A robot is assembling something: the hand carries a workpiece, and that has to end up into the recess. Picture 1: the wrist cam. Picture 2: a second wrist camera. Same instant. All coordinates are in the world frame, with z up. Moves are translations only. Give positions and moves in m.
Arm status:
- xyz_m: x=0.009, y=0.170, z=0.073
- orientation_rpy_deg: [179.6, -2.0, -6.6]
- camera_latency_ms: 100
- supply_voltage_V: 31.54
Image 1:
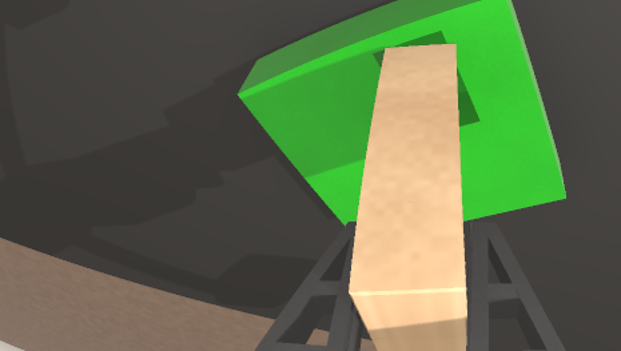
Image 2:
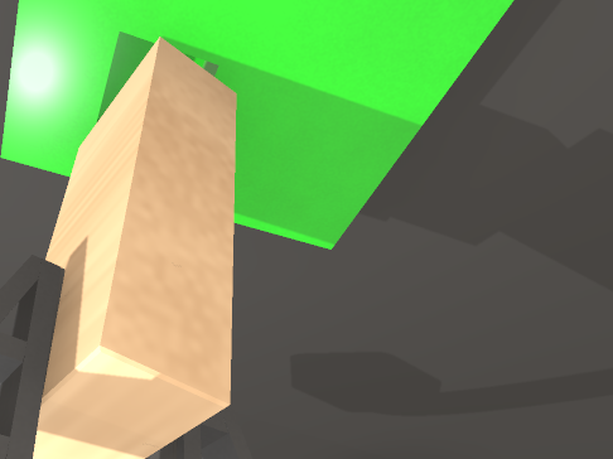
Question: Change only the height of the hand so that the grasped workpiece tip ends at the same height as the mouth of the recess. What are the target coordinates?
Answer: x=0.009, y=0.170, z=0.072
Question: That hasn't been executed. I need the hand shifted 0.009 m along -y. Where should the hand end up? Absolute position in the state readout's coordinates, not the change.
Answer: x=0.009, y=0.161, z=0.073
